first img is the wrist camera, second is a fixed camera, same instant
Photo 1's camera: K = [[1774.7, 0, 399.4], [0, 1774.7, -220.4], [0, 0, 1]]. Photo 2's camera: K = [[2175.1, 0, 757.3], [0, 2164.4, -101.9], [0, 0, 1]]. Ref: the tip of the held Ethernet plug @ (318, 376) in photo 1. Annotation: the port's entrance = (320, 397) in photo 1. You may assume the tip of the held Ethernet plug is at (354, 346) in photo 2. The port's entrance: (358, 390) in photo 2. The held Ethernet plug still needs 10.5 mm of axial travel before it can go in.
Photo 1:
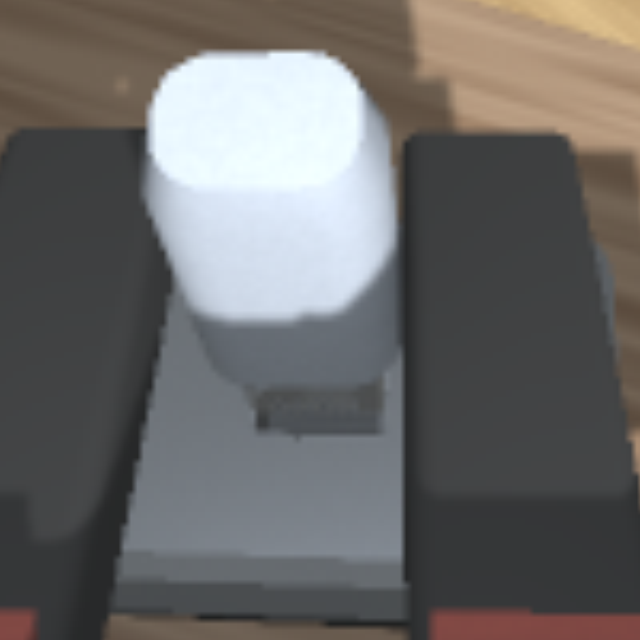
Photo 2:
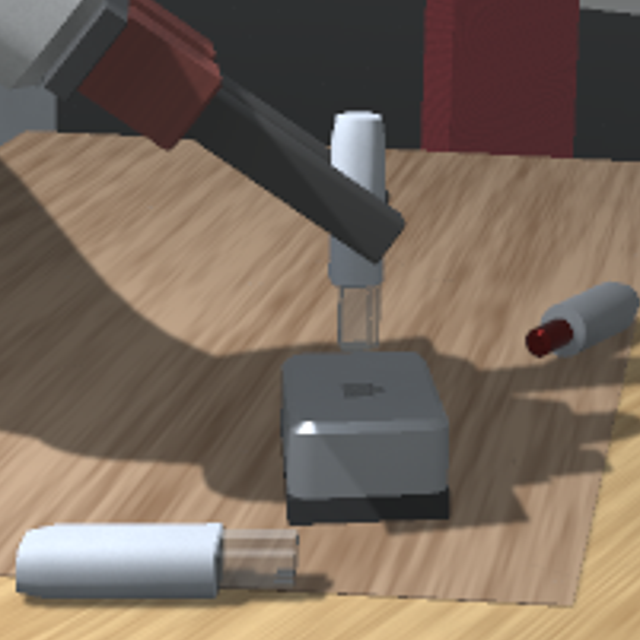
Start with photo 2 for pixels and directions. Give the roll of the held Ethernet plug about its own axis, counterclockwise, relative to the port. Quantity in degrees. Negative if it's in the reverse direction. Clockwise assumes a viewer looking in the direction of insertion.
+2
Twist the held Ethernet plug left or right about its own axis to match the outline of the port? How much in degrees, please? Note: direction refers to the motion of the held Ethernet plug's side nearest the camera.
2° left
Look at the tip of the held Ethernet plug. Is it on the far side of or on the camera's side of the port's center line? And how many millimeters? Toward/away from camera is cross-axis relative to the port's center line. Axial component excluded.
0 mm
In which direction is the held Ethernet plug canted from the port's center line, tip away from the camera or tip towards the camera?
towards
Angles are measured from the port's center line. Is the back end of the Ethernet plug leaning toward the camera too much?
No
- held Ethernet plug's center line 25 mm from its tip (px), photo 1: (294, 276)
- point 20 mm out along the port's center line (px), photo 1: (311, 326)
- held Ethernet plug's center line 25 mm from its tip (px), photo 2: (356, 238)
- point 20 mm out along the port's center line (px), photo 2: (360, 305)
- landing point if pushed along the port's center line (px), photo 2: (352, 390)
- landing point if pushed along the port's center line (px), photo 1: (323, 410)
